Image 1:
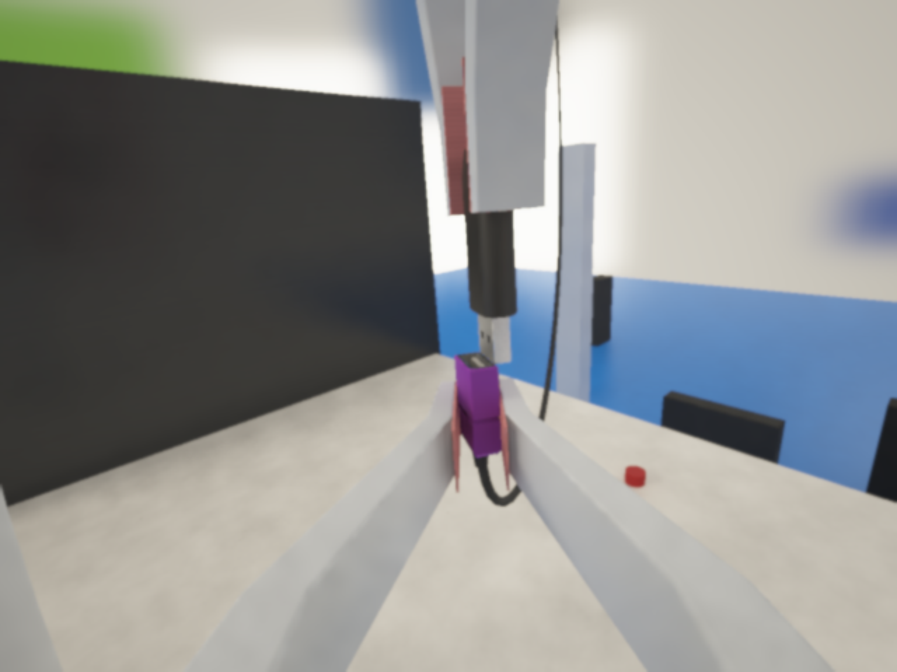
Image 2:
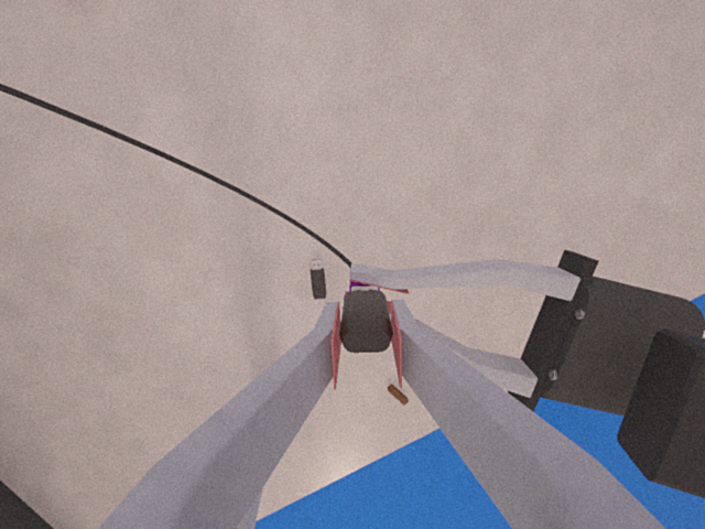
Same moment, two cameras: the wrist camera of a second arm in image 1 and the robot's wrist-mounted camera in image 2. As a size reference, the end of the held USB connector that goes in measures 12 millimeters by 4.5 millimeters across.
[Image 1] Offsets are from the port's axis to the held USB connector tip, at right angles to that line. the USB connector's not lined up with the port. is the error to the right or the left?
to the right
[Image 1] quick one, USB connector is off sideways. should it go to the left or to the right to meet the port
to the left
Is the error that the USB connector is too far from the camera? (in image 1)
Yes
